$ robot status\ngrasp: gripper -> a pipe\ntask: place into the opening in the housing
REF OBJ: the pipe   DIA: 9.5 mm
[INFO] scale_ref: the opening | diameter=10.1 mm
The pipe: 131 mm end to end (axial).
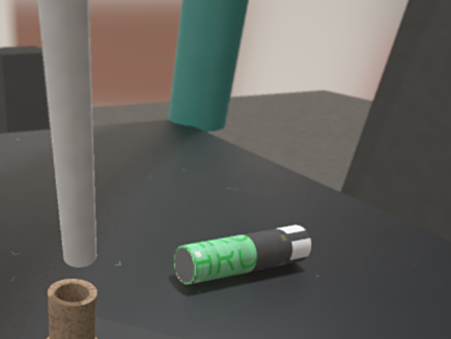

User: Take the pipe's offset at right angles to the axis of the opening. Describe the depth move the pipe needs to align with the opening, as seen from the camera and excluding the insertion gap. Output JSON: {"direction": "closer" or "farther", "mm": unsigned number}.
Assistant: {"direction": "closer", "mm": 3.0}
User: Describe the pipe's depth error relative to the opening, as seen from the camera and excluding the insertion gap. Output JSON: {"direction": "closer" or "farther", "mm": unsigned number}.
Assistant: {"direction": "farther", "mm": 3.0}
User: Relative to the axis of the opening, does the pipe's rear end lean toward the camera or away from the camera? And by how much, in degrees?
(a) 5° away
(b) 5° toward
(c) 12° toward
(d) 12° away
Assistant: c
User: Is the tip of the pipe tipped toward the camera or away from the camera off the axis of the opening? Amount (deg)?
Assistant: 12° away
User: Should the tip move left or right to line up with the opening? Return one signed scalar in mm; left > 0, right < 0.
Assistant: 2.1
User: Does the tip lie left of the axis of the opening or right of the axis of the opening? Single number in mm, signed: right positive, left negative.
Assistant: 2.1
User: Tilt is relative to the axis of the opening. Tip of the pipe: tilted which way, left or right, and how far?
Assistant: 4° to the right
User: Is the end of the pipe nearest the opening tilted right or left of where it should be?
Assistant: right
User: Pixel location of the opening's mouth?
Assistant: (72, 291)
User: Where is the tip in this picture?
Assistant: (80, 256)
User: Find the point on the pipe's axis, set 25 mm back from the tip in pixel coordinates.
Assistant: (75, 179)
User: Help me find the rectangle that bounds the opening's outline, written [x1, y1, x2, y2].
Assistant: [55, 282, 89, 301]
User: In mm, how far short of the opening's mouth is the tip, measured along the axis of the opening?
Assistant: 10.3 mm
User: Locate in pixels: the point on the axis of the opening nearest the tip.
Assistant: (72, 261)
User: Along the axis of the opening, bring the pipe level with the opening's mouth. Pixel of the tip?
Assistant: (79, 286)
